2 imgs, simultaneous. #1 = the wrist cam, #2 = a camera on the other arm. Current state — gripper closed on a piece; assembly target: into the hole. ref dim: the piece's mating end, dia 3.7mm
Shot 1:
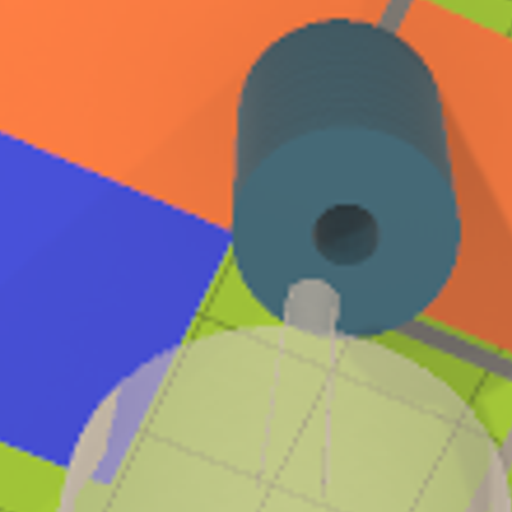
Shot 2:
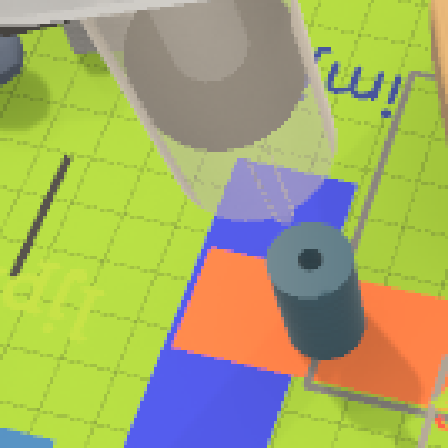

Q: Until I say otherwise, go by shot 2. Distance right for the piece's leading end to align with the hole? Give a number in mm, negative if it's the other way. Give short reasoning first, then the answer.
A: Leading end at (284, 215), hole at (310, 259)
Gap along the axis ≈ 12.4 mm
Pushed straight in, it lands at (295, 257)
Its miss has a component of 13.1 px left
Scale that way ≈ 6.02 px/mm
Offset = 13.1 / 6.02 = 2.2 mm
Answer: 2.2
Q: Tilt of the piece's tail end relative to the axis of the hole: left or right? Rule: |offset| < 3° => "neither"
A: left
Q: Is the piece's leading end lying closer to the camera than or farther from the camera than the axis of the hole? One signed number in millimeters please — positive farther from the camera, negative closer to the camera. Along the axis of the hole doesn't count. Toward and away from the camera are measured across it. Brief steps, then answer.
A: Shot 2: leading end at (284, 215), hole at (310, 259)
Shot 1: leading end at (312, 299), hole at (346, 234)
Let g be the gap along the axis, d the offset away from shot 2's camera, and s the offset to the right in shot 2
s ≈ -2.2 mm
In shot 2 it looks 7.5 mm out along the axis: 0.54 g + 0.84 d + 0.01 s = 7.5
In shot 1 it looks 3.8 mm out along the axis: 0.38 g - 0.93 d - 0.03 s = 3.8
Solving: g = 12.3 mm, d = 1.0 mm
Answer: 1.0
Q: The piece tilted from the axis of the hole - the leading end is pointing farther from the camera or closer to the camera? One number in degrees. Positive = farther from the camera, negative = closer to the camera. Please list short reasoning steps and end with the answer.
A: If it were straight, the piece would be seen about 35° from end-on
It's seen about 28° from end-on
Its tail end leans 35 - 28 = 7° closer to the camera, so its leading end points farther from the camera
Answer: 7
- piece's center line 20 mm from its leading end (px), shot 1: (291, 491)
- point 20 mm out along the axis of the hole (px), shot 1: (353, 366)
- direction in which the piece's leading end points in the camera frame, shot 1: [0.00, -0.50, 0.86]
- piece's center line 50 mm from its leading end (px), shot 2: (199, 24)
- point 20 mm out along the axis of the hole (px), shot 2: (292, 189)
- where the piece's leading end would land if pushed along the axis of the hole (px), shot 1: (311, 222)
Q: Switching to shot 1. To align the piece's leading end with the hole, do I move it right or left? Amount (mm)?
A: right, 2.2 mm
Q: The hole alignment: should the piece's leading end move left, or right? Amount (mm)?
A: right, 2.2 mm
